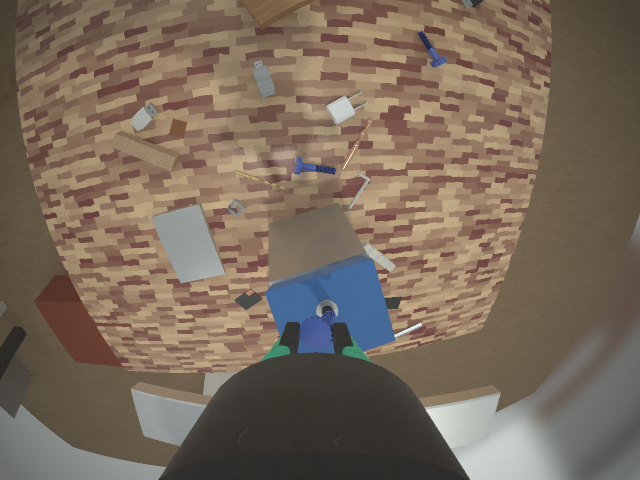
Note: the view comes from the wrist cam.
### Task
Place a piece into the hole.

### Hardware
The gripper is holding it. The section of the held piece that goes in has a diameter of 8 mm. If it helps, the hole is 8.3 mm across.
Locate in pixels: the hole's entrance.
(327, 311)
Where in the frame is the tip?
(330, 315)
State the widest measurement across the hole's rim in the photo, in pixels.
12
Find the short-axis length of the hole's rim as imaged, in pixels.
11
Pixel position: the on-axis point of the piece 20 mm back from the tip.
(324, 323)
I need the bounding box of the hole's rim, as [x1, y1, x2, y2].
[321, 305, 333, 316]
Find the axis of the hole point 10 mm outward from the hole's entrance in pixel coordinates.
(327, 315)
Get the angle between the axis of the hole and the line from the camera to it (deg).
15
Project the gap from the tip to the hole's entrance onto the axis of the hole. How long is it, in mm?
Can't tell exactly from nearly end-on: about 0 to 8 mm. A look from the side would settle it.
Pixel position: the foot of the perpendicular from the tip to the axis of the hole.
(327, 312)
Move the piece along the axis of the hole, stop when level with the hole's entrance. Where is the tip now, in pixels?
(330, 313)
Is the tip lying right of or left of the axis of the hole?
right
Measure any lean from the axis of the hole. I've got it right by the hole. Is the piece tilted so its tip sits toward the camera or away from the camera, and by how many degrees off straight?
Tip away from the camera, 3°
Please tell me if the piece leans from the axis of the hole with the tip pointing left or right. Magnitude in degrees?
13° right
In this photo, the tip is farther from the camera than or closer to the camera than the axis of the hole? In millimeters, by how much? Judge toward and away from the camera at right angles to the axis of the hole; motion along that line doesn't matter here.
2.1 mm farther
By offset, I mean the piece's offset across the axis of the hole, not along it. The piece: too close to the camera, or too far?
Too far
